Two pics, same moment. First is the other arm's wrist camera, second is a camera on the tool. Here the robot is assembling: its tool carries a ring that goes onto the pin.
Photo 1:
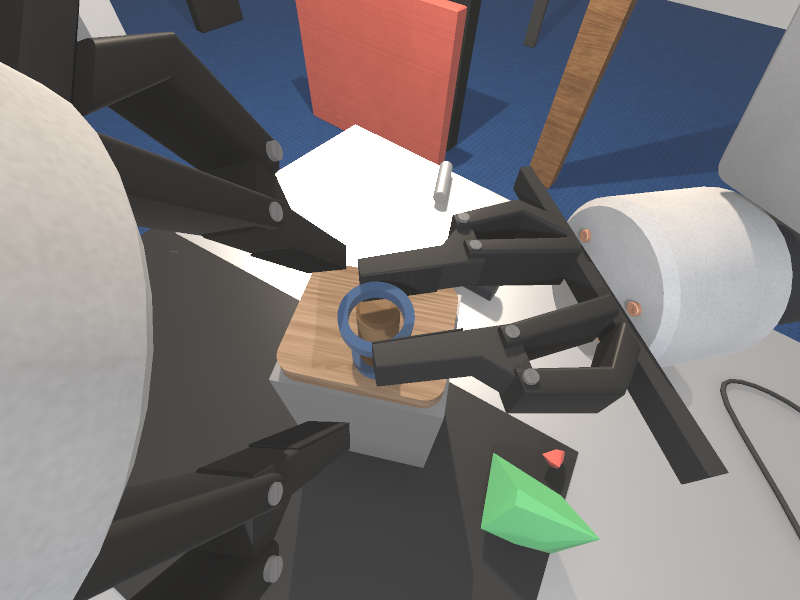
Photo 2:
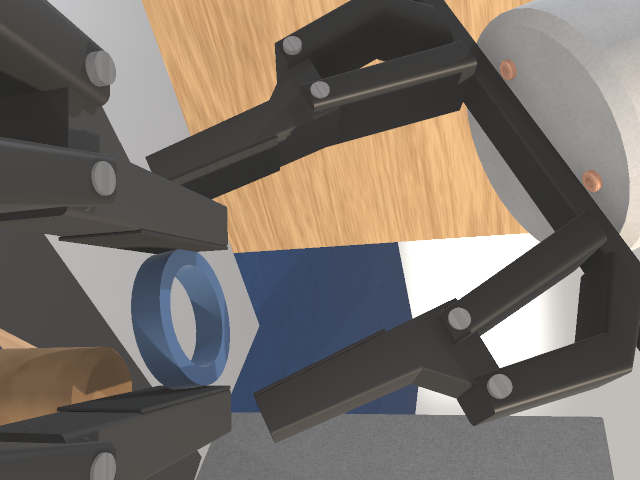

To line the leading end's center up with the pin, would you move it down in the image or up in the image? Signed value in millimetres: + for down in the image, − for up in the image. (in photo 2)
13.7
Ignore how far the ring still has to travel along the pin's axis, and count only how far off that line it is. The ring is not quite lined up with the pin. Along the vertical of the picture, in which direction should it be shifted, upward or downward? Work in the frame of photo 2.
Downward
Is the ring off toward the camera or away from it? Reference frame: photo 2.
away
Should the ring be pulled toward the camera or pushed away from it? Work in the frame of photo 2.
pulled
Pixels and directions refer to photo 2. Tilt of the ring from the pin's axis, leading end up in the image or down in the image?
down
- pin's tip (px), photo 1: (378, 308)
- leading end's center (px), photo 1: (376, 322)
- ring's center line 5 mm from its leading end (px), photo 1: (376, 316)
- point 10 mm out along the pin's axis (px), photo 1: (377, 293)
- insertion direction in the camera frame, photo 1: [-0.03, 0.57, 0.82]
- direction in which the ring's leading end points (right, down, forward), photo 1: [-0.06, 0.45, 0.89]
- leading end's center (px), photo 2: (170, 321)
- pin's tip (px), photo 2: (110, 394)
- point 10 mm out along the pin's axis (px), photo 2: (155, 394)
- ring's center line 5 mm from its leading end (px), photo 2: (193, 316)
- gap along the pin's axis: 11.7 mm
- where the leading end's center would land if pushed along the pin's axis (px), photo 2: (118, 322)
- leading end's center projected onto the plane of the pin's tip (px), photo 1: (376, 338)
